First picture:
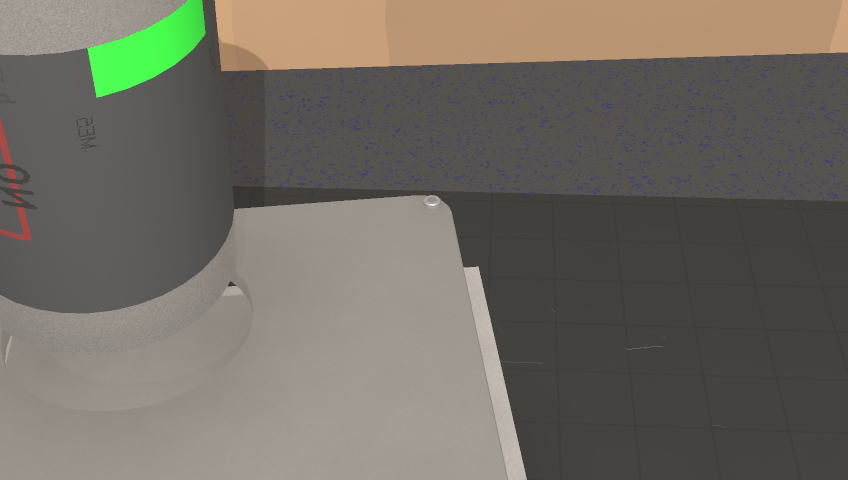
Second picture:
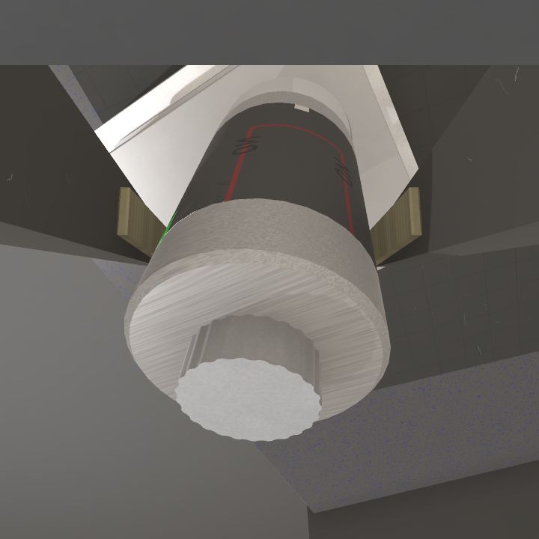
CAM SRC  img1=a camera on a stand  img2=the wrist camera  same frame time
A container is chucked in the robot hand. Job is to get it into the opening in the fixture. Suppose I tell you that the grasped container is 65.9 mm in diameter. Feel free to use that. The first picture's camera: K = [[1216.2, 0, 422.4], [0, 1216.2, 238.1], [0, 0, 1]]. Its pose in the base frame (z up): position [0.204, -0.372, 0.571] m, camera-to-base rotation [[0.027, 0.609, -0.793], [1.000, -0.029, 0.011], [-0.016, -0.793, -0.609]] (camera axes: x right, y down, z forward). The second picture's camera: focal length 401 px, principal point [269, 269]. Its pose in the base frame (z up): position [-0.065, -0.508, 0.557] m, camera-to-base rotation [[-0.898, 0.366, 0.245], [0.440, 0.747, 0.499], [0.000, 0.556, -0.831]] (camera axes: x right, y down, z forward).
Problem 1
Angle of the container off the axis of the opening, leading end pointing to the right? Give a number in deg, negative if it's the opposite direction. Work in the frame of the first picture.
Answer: -0.8
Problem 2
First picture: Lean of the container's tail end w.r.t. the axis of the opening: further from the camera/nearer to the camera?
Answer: nearer
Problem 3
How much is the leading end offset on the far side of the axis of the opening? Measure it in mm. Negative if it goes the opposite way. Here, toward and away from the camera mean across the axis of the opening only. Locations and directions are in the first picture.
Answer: -2
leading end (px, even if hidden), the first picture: [109, 261]
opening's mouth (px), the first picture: [128, 321]
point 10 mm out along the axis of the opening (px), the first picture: [122, 293]
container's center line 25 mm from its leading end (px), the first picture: [94, 189]
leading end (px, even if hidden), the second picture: [282, 165]
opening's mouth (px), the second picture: [285, 149]
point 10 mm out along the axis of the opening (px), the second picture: [286, 156]
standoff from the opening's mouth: 23 mm
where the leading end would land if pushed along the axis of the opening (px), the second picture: [281, 150]
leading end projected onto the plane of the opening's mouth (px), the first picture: [124, 327]
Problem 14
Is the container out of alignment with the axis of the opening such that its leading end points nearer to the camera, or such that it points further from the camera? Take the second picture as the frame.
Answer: nearer
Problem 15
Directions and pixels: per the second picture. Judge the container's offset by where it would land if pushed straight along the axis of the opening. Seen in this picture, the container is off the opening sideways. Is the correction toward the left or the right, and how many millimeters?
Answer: Toward the right, 2 mm
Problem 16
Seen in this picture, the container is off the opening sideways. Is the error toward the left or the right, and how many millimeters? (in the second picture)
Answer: Toward the left, 2 mm
